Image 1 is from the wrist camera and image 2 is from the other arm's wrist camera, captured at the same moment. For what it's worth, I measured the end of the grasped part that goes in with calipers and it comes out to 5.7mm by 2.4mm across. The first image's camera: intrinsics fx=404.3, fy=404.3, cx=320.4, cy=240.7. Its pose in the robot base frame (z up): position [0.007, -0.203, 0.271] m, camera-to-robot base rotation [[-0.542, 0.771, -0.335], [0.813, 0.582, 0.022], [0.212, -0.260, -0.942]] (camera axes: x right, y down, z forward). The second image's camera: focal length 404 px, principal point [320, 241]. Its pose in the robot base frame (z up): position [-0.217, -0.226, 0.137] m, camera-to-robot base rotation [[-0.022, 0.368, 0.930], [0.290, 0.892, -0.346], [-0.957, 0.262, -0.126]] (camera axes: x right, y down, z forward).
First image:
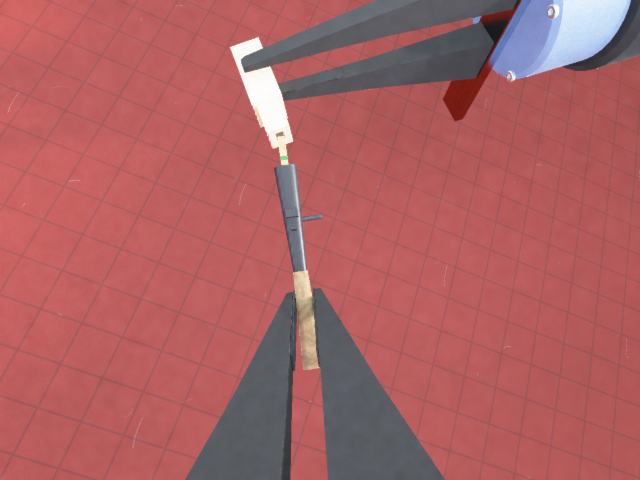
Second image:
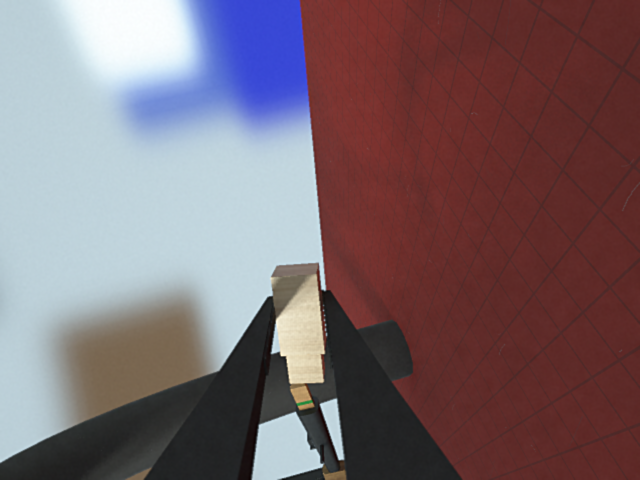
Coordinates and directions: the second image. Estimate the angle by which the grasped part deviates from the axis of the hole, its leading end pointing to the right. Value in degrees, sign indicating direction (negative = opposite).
-12
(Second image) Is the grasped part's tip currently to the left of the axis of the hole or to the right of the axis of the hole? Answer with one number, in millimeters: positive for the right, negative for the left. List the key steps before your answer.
Leading end at [297, 385], hole at [307, 376]
Gap along the axis ≈ 3.5 mm
Pushed straight in, it lands at [296, 376]
Its miss has a component of 11.0 px to the left
Scale that way ≈ 2.81 px/mm
Offset = 11.0 / 2.81 = 3.9 mm
Answer: -3.9
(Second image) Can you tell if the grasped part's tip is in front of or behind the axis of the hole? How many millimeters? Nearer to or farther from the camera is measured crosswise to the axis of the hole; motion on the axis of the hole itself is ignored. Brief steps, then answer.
The second image: leading end at [297, 385], hole at [307, 376]
The first image: leading end at [281, 139], hole at [280, 137]
Let g be the gap along the axis, d the offset away from the second image's camera, and s the offset to the right in the second image
s ≈ -3.9 mm
In the second image it looks 2.5 mm out along the axis: 0.83 g - 0.55 d - 0.01 s = 2.5
In the first image it looks 0.0 mm across the axis (right is positive): -0.98 d - 0.22 s = 0.0
Solving: g = 3.5 mm, d = 0.9 mm
Answer: Behind, 0.9 mm
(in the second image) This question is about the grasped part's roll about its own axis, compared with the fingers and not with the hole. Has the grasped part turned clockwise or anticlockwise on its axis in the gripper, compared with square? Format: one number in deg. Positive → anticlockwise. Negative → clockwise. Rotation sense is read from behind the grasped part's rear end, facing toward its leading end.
-2
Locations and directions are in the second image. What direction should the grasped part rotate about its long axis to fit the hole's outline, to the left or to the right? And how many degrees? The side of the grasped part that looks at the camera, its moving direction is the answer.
Left, 3°
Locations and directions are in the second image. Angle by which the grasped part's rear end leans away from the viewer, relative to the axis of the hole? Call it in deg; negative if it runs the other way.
10
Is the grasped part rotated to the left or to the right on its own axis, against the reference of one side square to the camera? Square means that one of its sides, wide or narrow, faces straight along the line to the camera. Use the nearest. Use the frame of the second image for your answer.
Left
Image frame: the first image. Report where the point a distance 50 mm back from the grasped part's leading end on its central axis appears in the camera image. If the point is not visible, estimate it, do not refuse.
[301, 276]
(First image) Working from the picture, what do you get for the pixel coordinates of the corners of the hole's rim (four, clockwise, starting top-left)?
[275, 134], [283, 131], [285, 140], [278, 143]
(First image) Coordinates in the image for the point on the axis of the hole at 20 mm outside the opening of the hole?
[298, 182]
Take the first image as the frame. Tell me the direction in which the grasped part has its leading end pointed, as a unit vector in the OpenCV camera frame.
[-0.15, -0.98, 0.13]
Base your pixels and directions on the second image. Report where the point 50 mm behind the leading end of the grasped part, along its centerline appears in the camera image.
[335, 468]
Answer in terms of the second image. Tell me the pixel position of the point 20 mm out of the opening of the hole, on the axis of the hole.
[313, 423]
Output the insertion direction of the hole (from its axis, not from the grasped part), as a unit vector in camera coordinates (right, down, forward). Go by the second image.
[-0.09, -0.96, -0.27]
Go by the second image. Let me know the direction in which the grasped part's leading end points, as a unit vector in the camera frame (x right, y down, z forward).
[-0.28, -0.85, -0.44]
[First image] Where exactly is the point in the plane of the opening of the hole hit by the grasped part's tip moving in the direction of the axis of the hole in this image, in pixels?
[278, 131]
